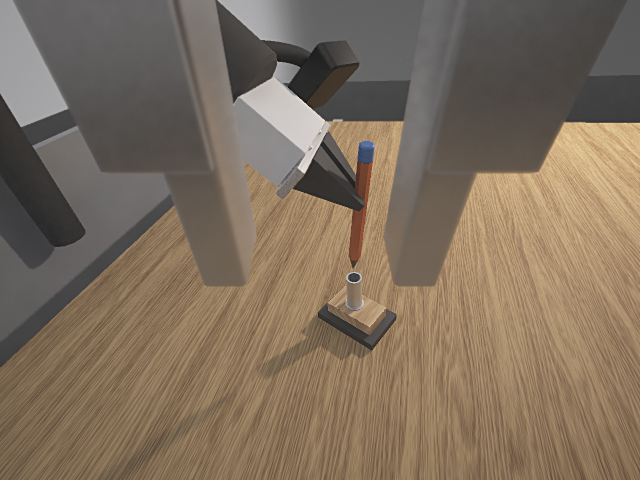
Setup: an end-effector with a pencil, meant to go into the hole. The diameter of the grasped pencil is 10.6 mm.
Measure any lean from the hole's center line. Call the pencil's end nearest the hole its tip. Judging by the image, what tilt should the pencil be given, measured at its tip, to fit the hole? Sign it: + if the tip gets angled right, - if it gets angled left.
5°
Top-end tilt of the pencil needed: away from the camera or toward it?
The top end needs tilting 5° away from the camera.
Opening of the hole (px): (354, 277)
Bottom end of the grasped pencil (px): (353, 268)
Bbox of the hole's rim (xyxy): [347, 273, 360, 282]
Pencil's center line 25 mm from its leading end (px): (355, 249)
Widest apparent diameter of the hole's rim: 13 px
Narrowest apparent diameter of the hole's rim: 9 px
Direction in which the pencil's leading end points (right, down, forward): [-0.01, 0.73, 0.69]
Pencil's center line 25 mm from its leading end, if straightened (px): (352, 247)
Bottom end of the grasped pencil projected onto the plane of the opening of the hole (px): (353, 279)
